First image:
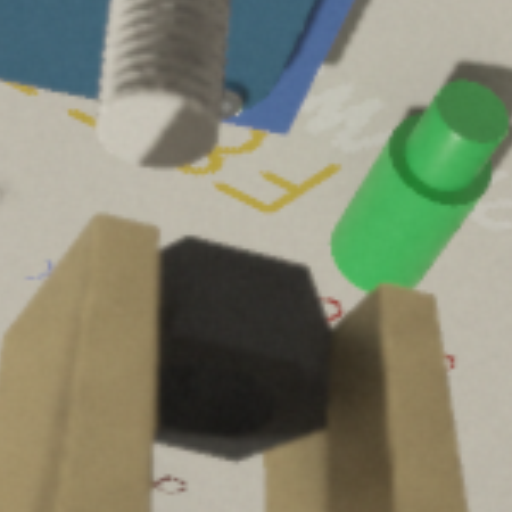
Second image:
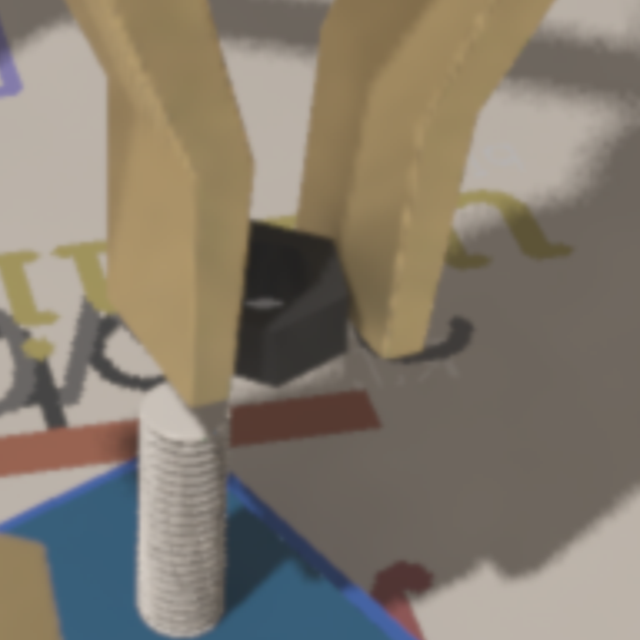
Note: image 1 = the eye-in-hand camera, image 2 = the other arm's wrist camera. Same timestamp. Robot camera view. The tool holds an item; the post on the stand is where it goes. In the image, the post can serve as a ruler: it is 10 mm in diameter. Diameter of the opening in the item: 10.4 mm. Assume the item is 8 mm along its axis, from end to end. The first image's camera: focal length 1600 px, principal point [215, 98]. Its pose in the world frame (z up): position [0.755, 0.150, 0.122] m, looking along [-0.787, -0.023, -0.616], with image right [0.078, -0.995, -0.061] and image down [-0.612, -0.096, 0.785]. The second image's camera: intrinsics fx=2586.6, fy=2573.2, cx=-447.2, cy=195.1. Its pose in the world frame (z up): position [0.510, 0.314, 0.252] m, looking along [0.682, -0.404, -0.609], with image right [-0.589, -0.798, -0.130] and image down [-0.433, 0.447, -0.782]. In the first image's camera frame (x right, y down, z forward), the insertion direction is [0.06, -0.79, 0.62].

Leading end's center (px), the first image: [219, 303]
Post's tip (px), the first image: [157, 134]
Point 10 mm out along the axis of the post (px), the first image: [146, 243]
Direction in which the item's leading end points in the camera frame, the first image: [0.11, -0.76, 0.64]
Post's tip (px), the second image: [185, 408]
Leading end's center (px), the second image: [265, 332]
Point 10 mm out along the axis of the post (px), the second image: [186, 341]
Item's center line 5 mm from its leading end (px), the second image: [264, 298]
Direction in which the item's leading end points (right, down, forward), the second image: [0.19, 0.77, 0.61]
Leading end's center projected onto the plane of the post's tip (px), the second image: [261, 407]
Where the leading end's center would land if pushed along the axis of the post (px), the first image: [227, 183]
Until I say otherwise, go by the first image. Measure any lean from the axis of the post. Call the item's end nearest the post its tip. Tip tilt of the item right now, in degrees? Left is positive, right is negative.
-3°
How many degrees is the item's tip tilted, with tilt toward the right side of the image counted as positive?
3°
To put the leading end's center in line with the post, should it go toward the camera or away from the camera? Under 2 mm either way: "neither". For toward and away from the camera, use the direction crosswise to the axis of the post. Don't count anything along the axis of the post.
Toward
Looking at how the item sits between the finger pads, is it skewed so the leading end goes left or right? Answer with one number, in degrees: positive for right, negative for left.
+7
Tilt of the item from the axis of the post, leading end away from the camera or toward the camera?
Away
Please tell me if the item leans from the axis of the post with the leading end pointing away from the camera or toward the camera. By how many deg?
2° away
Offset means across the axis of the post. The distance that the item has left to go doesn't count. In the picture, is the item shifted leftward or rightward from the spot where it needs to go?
It's shifted rightward.
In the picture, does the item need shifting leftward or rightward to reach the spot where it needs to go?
It needs shifting leftward.
